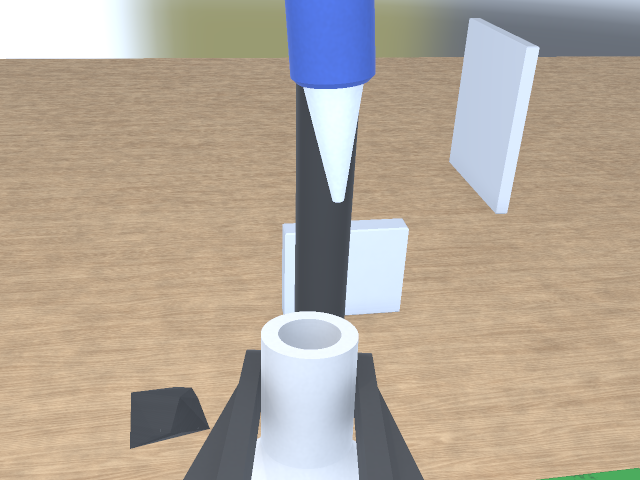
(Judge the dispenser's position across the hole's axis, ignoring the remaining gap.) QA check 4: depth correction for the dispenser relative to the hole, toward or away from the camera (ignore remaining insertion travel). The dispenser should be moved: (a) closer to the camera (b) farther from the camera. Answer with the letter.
a

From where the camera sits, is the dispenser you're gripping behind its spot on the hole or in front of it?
Behind

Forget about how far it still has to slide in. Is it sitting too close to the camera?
No

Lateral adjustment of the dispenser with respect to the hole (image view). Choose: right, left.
Left

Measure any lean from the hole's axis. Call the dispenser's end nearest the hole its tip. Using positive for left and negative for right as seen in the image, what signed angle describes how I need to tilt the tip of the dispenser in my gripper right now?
4.7°

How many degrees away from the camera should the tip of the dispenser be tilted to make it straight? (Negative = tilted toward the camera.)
-6.3°
